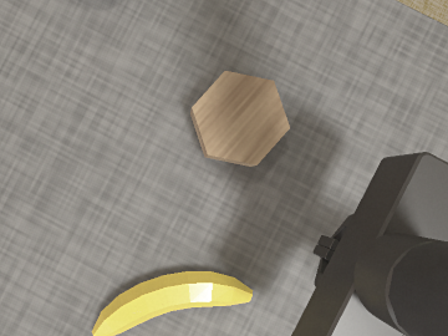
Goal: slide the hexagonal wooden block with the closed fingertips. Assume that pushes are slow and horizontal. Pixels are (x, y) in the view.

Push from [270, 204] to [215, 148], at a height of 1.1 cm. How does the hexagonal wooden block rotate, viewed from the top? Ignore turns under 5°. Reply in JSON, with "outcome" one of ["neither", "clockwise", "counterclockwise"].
{"outcome": "clockwise"}
